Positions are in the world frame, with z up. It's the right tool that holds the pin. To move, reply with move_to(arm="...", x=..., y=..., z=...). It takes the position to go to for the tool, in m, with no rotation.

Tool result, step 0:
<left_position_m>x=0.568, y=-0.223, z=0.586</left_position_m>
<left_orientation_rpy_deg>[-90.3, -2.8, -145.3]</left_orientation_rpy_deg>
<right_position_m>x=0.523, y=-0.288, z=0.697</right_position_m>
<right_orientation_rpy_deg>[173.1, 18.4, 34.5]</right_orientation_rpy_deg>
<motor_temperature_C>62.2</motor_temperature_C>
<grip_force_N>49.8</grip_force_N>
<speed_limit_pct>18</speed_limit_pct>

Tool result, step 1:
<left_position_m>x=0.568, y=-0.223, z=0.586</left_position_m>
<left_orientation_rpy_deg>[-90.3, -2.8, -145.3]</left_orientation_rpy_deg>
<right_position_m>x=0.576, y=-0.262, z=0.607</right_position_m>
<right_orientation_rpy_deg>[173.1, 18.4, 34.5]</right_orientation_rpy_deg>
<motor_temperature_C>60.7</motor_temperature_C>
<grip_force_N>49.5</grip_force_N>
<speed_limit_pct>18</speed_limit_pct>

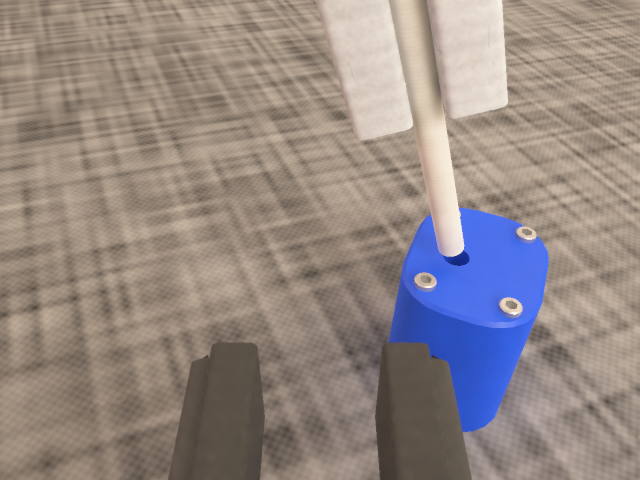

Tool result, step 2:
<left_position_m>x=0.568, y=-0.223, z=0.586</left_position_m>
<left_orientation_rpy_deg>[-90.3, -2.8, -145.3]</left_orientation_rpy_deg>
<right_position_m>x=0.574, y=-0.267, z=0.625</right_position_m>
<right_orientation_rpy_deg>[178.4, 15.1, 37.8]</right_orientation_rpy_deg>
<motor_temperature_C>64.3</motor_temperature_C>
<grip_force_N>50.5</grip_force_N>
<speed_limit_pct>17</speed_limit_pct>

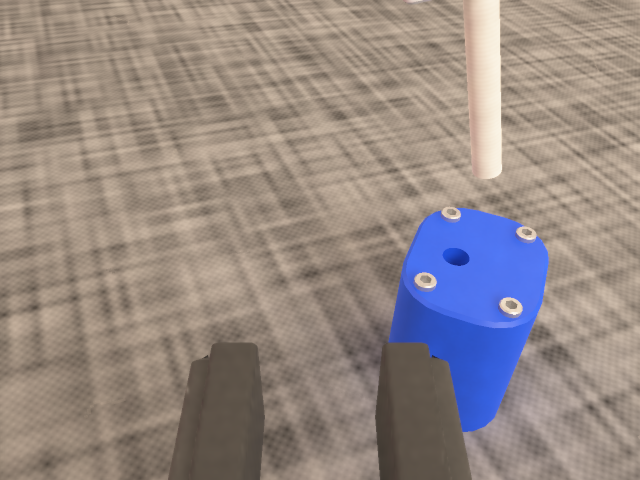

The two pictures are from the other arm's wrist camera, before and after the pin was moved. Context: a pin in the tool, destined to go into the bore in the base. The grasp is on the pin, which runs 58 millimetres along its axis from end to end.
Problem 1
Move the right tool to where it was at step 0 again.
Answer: move_to(arm="right", x=0.523, y=-0.288, z=0.697)
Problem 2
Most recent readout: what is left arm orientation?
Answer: [-90.3, -2.8, -145.3]
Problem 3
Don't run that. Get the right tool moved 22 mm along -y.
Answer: move_to(arm="right", x=0.574, y=-0.289, z=0.625)
